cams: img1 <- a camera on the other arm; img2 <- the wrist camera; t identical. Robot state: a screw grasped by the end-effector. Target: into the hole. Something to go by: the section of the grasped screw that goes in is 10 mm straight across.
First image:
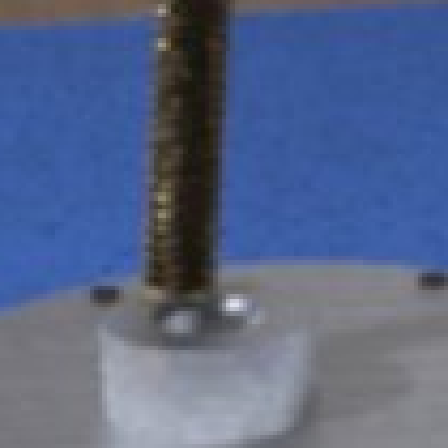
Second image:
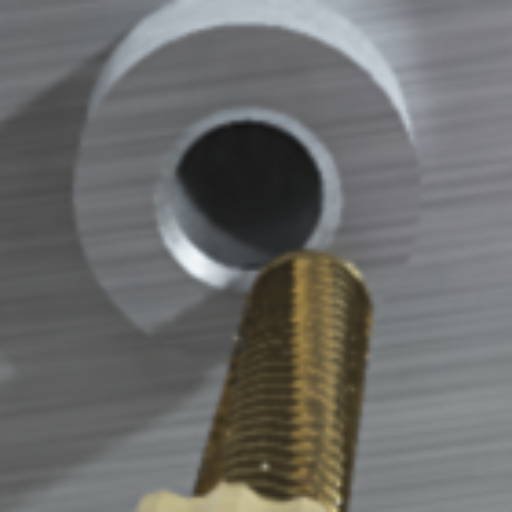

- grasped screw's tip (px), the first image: (178, 289)
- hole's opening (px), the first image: (207, 314)
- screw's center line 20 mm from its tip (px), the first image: (187, 134)
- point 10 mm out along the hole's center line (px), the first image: (204, 236)
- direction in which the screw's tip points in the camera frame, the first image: [-0.08, 0.94, 0.34]
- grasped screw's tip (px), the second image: (310, 308)
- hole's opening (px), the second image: (248, 201)
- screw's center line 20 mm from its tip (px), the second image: (289, 412)
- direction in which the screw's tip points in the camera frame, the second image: [0.07, -0.53, 0.85]
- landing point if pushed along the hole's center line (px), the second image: (310, 305)
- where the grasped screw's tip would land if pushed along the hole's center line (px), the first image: (178, 293)
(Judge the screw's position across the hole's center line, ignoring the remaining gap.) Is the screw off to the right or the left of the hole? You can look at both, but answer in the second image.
It's off to the right.
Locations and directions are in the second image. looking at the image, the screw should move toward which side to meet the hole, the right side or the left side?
the left side
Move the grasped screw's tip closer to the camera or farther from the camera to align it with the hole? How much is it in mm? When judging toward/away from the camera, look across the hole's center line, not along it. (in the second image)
8.4 mm closer
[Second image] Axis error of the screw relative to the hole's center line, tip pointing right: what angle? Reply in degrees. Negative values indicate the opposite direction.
6
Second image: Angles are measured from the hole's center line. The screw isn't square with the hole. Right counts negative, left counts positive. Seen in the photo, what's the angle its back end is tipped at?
6°
